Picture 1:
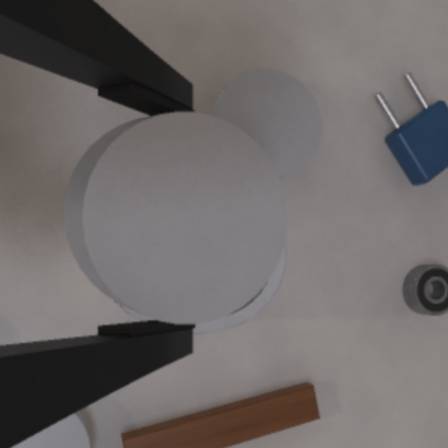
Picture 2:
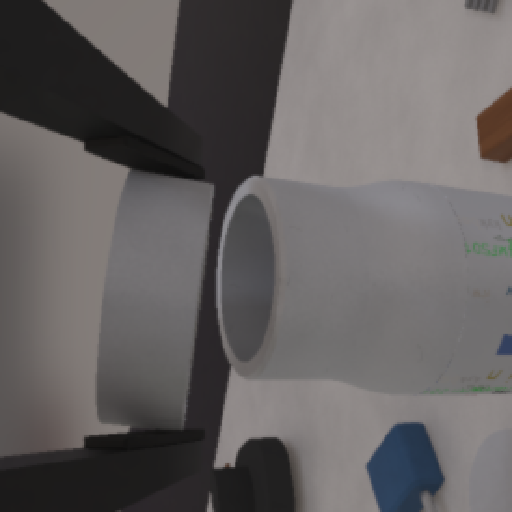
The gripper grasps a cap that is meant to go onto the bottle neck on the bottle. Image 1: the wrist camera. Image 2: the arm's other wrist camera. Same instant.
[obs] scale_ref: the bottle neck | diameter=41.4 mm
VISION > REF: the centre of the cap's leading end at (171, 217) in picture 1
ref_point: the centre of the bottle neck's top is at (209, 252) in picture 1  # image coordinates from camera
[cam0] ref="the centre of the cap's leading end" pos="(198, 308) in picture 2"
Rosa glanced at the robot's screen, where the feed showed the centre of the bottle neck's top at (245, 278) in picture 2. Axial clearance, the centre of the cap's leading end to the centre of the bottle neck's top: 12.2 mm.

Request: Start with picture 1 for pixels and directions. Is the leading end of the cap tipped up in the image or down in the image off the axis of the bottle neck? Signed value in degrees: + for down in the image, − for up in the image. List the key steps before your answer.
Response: Leading end at (171, 217)
10 mm back along its center line: (188, 219)
If it were straight, that would be at (176, 213)
The difference has a component of 5.6 px down in the image
At about 4.58 px/mm, that's 5.6 / 4.58 = 1.2 mm
Its back end leans asin(1.2 / 10) = 7° that way, so its leading end points up in the image
Answer: -7

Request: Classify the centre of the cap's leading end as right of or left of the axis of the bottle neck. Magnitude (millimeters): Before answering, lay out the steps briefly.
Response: Leading end at (171, 217), bottle neck at (209, 252)
Gap along the axis ≈ 12.2 mm
Pushed straight on, it lands at (165, 221)
Its miss has a component of 44.2 px left
Scale that way ≈ 4.14 px/mm
Offset = 44.2 / 4.14 = 10.7 mm
Answer: 10.7 mm left

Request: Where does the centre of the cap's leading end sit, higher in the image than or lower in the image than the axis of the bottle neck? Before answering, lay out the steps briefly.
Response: Leading end at (171, 217), bottle neck at (209, 252)
Gap along the axis ≈ 12.2 mm
Pushed straight on, it lands at (165, 221)
Its miss has a component of 29.6 px up in the image
Scale that way ≈ 3.97 px/mm
Offset = 29.6 / 3.97 = 7.5 mm
Answer: Higher

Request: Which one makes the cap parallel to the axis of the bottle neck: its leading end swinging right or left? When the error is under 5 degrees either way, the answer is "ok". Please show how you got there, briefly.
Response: Leading end at (171, 217)
10 mm back along its center line: (188, 219)
If it were straight, that would be at (176, 213)
The difference has a component of 12.4 px right
At about 4.79 px/mm, that's 12.4 / 4.79 = 2.6 mm
Its back end leans asin(2.6 / 10) = 15° that way, so its leading end points left
Answer: Right
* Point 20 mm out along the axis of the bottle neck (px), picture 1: (224, 248)
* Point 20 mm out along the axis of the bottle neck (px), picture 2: (142, 271)
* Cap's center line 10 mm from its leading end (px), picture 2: (141, 300)
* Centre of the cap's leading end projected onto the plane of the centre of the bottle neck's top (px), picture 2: (263, 311)
